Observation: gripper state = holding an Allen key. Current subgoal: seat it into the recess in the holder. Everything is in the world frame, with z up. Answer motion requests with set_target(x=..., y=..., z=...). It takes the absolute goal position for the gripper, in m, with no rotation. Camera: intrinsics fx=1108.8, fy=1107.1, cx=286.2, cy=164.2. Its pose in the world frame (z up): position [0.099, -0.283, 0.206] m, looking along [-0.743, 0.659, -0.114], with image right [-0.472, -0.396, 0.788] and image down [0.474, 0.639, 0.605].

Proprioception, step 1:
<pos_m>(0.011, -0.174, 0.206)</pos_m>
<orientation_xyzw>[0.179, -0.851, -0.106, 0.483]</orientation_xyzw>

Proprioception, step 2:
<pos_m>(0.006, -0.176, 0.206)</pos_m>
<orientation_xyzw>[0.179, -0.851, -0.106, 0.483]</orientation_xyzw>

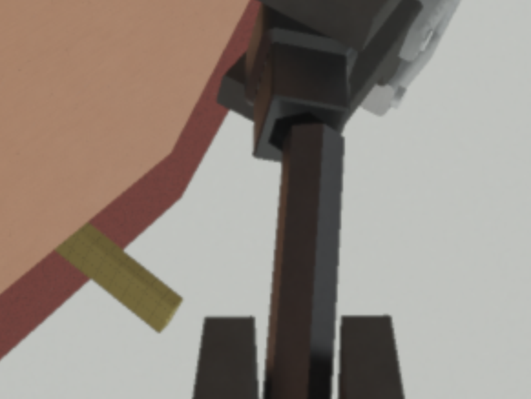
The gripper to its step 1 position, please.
set_target(x=0.011, y=-0.174, z=0.206)
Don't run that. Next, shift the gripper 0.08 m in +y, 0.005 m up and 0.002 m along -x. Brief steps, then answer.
Now at (0.006, -0.176, 0.206)
Move by (-0.002, 0.080, 0.005)
x: 0.006 - 0.002 = 0.004
y: -0.176 + 0.080 = -0.096
z: 0.206 + 0.005 = 0.211
Answer: set_target(x=0.004, y=-0.096, z=0.211)
